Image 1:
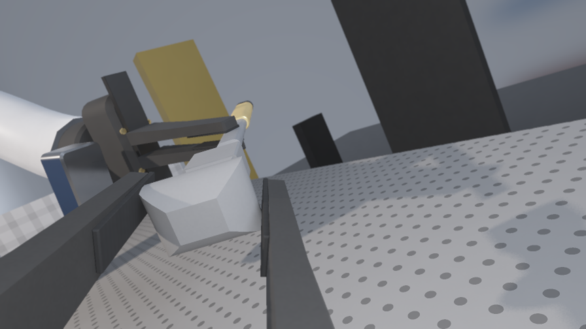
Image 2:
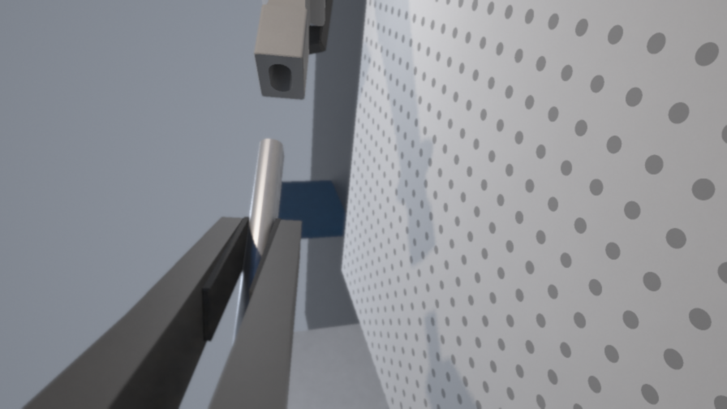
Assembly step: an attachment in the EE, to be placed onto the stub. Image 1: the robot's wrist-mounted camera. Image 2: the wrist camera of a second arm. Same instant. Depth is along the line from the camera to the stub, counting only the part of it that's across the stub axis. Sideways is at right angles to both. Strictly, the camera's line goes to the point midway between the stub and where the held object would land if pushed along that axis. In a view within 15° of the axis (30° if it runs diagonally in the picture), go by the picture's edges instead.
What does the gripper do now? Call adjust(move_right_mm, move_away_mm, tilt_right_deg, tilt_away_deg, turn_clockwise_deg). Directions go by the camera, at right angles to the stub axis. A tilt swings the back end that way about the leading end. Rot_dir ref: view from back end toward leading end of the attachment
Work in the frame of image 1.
adjust(0.2, -0.1, 0, -1, -1)
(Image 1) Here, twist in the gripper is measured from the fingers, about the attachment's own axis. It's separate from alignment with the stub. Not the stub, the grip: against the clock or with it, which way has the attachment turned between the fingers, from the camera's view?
against
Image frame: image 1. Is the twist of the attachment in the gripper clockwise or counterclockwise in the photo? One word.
counterclockwise
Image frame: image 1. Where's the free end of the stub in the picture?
(229, 147)
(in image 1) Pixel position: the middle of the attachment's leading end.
(222, 163)
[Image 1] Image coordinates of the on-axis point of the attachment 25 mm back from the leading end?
(214, 183)
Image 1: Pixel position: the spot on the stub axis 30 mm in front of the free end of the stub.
(222, 164)
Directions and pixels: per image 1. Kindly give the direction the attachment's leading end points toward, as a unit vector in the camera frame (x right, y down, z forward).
[-0.07, -0.31, 0.95]
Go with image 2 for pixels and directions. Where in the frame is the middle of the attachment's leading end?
(280, 78)
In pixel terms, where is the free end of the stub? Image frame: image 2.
(272, 150)
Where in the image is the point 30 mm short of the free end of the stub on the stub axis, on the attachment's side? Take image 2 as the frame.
(281, 74)
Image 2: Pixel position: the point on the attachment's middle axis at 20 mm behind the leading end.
(286, 33)
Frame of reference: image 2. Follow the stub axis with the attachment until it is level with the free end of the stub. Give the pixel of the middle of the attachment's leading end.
(272, 150)
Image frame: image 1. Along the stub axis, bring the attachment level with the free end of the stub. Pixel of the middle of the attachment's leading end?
(228, 147)
